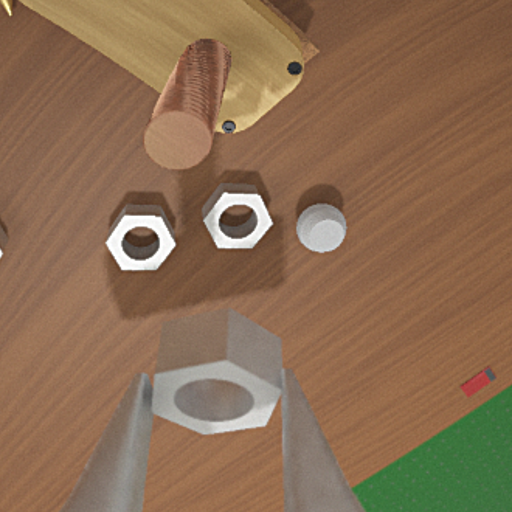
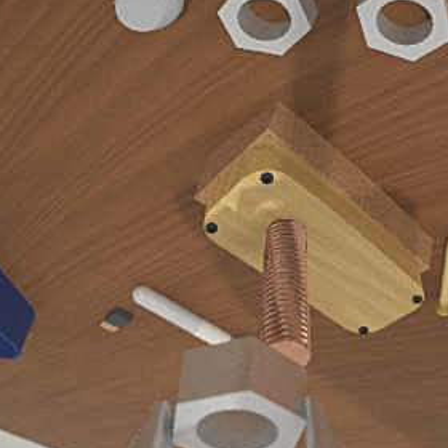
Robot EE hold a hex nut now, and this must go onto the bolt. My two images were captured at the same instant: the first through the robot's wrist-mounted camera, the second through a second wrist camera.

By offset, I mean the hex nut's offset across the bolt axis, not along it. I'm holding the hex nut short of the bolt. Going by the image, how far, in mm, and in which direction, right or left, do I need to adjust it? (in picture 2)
11.2 mm, right
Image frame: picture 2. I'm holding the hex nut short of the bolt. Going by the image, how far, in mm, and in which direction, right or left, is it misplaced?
11.2 mm, left
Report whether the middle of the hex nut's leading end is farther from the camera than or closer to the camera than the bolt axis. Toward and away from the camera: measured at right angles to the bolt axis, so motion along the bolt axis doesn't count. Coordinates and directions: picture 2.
closer
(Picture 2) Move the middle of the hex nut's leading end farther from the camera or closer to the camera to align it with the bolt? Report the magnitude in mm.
farther, 34.1 mm
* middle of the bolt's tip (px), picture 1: [176, 142]
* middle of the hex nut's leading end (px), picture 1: [217, 349]
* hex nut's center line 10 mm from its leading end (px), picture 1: [214, 387]
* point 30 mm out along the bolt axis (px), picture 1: [152, 218]
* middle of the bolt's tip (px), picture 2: [285, 358]
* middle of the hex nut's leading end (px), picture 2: [240, 379]
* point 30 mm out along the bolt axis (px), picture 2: [285, 445]
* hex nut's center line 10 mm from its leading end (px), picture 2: [237, 417]
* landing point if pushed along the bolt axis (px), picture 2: [246, 276]
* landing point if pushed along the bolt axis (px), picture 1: [226, 257]
